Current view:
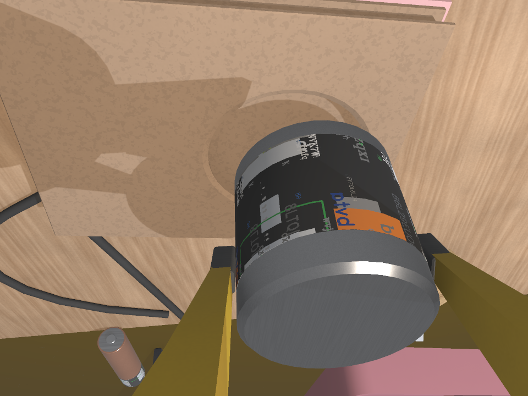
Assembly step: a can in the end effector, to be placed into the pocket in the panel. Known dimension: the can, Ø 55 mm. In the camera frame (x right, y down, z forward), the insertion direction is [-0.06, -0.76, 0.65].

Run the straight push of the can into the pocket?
No. Swing the can's rear end 3° away from the camera, pivoting on its leading end. Shift the can 7.7 mm left and 4.3 mm toward the camera. Then guide it straight in.
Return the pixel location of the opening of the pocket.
(286, 159)
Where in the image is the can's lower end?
(311, 179)
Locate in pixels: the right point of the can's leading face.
(383, 168)
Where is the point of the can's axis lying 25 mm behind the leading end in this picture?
(321, 233)
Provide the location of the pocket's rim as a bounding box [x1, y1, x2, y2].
[208, 95, 364, 208]
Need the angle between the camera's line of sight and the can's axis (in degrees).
45°
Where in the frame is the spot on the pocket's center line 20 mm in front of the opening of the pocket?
(292, 201)
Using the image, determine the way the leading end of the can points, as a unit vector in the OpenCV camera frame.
[-0.05, -0.72, 0.69]
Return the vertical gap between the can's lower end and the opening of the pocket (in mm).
7.7 mm
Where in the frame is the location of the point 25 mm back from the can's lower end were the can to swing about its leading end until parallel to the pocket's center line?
(321, 236)
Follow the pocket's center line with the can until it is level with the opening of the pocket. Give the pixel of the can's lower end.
(309, 164)
